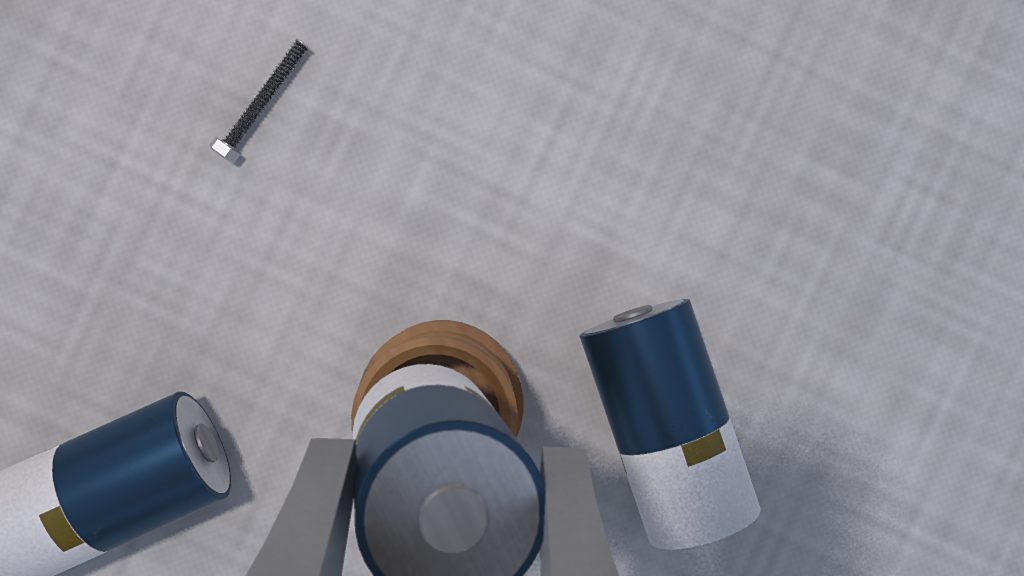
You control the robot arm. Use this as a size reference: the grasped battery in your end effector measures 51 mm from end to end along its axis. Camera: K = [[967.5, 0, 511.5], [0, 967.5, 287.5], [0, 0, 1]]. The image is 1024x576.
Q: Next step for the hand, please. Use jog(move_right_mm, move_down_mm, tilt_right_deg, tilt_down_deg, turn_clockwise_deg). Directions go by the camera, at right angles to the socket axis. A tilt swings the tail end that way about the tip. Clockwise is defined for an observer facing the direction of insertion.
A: jog(1.1, 0.0, -8, -4, 0)
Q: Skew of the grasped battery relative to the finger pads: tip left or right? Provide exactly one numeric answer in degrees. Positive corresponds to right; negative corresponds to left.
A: -8
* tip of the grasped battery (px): (424, 433)
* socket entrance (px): (434, 420)
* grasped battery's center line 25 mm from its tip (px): (436, 468)
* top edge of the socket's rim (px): (434, 355)
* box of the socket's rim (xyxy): [368, 355, 500, 486]
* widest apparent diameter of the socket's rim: 132 px
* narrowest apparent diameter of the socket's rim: 130 px
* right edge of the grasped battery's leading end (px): (493, 431)
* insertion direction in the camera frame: [-0.03, -0.01, 1.00]
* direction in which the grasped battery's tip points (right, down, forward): [-0.17, -0.07, 0.98]
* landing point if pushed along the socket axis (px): (429, 420)
